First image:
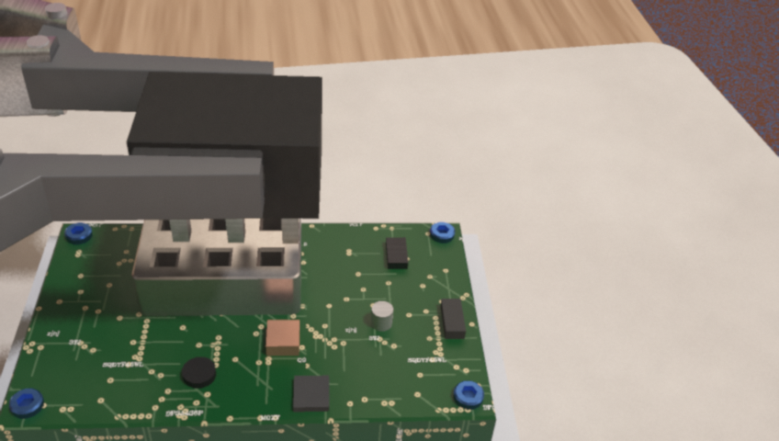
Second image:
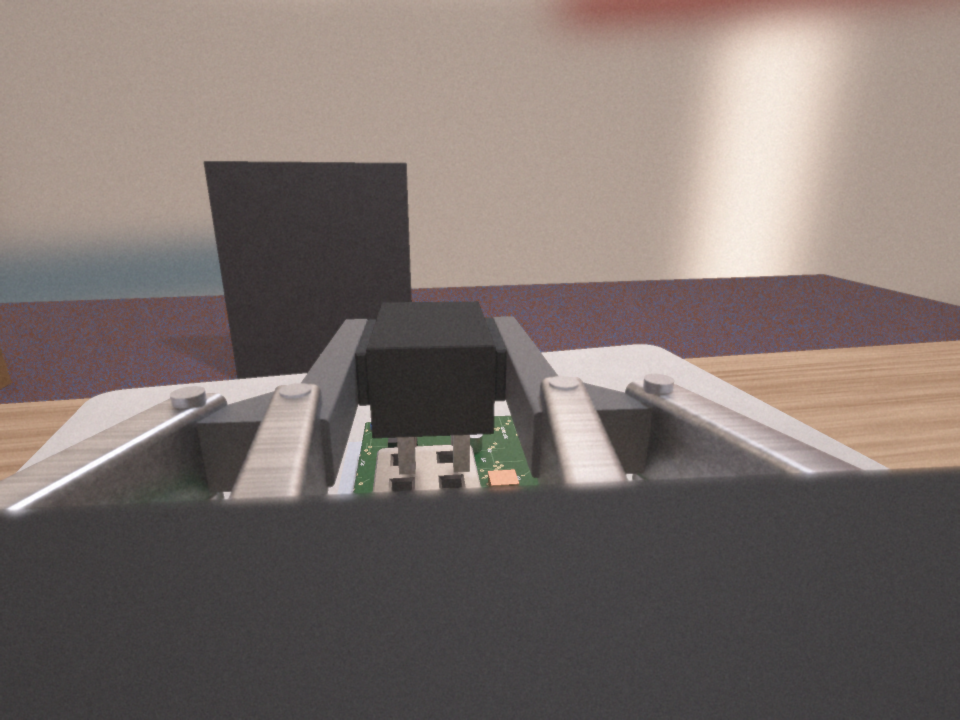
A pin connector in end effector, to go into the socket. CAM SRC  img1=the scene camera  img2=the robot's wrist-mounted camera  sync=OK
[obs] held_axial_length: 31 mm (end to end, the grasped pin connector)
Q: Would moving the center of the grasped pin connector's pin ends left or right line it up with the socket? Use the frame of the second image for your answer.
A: Left

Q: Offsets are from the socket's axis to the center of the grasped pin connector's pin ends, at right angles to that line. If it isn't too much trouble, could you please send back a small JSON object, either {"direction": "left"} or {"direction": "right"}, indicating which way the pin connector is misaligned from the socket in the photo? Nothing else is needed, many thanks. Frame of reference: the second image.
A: {"direction": "right"}

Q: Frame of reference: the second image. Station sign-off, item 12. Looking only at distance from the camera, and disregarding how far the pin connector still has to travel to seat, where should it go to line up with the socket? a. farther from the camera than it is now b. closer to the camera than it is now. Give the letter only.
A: b

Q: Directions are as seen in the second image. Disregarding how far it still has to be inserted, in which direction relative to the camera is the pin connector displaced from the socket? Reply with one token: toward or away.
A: away
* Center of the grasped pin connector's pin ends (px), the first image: x=239, y=219
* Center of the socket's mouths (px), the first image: x=220, y=239
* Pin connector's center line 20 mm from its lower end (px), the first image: x=233, y=149
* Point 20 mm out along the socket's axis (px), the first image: x=213, y=172
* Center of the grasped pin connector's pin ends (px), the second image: x=433, y=443
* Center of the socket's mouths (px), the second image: x=426, y=483
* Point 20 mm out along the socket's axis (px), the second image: x=424, y=407
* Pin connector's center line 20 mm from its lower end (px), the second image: x=432, y=366
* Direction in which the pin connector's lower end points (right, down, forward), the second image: [-0.01, 0.94, 0.34]
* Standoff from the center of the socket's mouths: 8.1 mm
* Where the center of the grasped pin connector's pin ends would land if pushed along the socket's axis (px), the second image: x=434, y=471
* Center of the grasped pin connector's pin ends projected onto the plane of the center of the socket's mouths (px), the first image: x=241, y=245
